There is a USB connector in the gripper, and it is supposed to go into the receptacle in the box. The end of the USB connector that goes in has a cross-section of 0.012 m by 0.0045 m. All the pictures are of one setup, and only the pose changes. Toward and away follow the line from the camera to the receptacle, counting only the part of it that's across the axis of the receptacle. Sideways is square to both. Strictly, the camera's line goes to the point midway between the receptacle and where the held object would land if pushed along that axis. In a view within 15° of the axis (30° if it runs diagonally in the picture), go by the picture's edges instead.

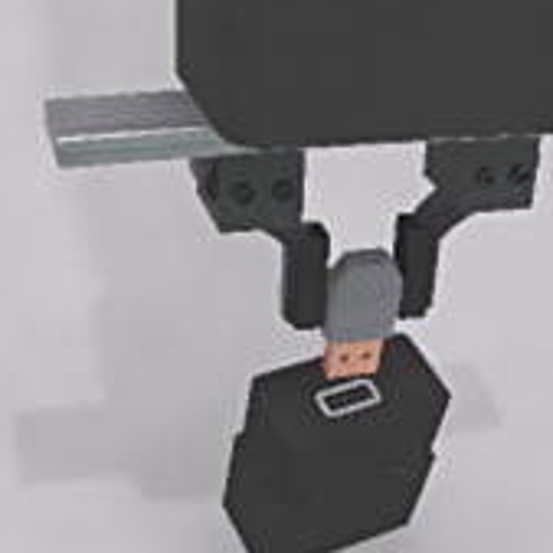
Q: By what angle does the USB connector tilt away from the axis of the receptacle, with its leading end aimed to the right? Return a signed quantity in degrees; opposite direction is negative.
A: 4

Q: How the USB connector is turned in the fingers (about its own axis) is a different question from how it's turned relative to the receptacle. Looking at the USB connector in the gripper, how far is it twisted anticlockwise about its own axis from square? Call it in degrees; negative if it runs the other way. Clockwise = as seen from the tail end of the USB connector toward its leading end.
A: 0

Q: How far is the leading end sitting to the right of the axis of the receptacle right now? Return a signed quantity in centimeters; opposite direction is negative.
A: -0.16

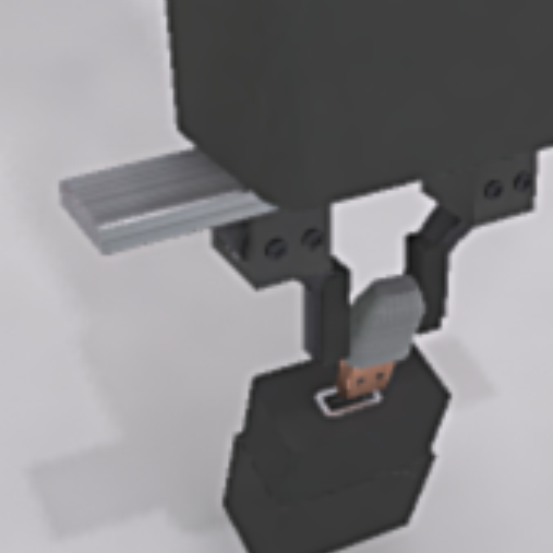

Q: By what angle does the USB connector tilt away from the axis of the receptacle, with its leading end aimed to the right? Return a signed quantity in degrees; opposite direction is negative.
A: -3

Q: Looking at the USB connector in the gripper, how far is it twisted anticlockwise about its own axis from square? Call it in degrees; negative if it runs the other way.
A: 0

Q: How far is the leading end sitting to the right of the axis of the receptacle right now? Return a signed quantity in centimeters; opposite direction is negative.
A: 0.19

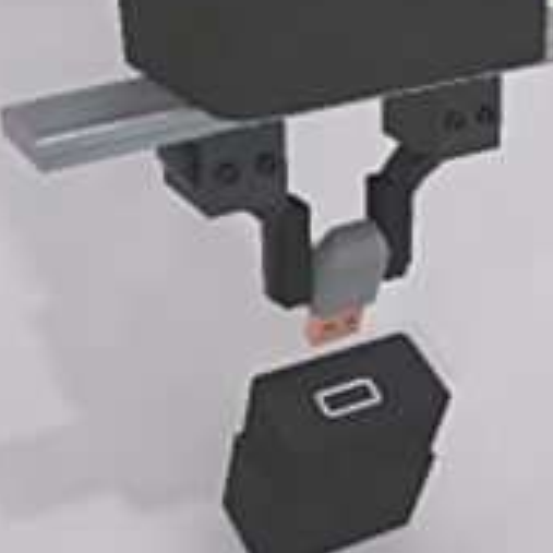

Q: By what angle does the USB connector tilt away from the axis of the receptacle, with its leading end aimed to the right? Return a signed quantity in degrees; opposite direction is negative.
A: 0

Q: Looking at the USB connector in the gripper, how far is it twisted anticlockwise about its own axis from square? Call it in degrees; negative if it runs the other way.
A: 0

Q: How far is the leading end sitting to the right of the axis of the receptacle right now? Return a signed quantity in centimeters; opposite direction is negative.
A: -0.77

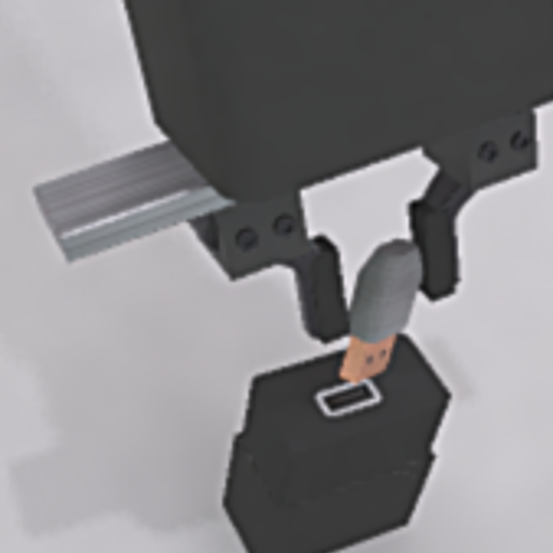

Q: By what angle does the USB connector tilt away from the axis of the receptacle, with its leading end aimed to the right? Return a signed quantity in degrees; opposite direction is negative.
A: 0

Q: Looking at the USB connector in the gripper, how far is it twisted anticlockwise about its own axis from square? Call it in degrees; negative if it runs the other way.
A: 25

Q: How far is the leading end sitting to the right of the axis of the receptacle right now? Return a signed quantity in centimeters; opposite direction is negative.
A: 0.16

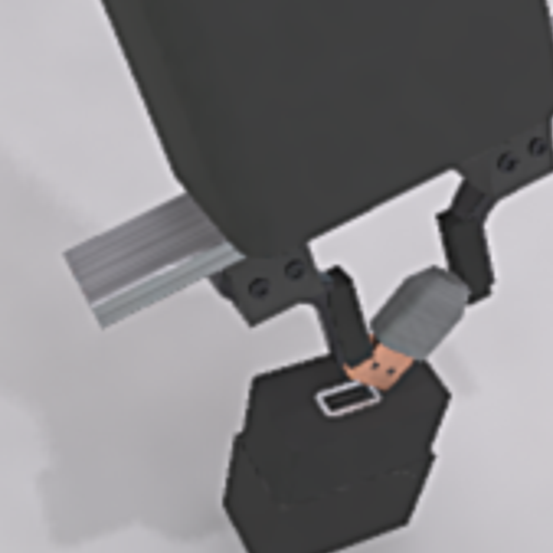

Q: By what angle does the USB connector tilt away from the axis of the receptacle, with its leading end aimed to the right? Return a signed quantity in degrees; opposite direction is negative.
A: -23

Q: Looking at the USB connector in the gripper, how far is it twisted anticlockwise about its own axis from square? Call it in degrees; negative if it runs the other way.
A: -12

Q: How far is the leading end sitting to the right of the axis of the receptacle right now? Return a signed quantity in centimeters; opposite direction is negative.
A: 0.25

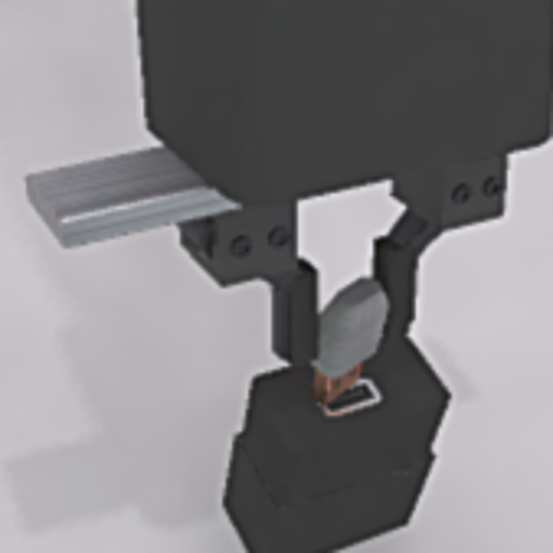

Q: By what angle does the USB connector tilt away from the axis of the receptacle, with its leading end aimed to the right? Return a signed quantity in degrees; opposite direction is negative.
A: 0

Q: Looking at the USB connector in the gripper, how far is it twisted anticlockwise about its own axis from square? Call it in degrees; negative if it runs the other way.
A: 18

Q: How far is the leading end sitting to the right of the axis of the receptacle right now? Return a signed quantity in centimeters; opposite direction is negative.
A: -0.38

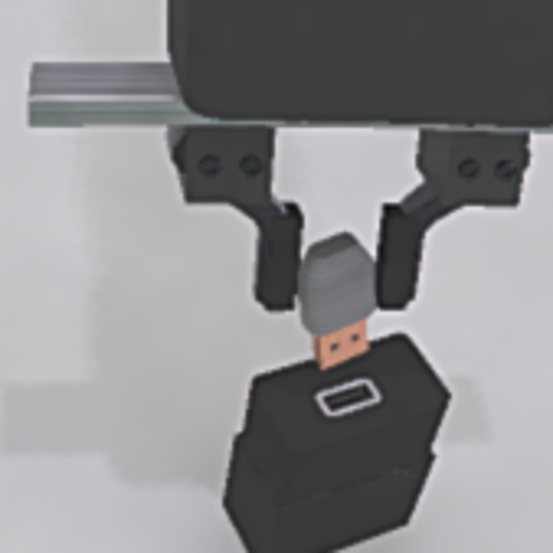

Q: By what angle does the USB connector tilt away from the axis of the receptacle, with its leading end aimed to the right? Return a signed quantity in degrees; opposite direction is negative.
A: 13

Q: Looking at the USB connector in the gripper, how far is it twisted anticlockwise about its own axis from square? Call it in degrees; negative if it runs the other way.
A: 19

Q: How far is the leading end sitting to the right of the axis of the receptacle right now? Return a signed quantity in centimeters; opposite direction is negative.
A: -0.43

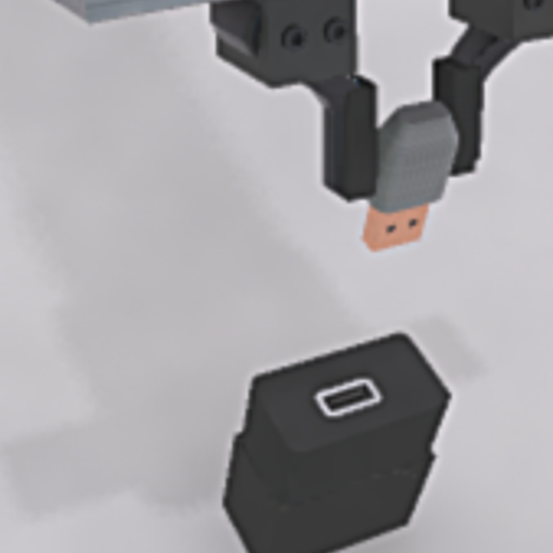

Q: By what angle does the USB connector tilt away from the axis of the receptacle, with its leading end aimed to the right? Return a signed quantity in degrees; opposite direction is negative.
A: 0

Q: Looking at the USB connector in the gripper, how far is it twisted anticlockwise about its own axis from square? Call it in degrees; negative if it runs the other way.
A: 0

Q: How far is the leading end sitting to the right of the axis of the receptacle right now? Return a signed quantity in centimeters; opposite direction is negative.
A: 0.00
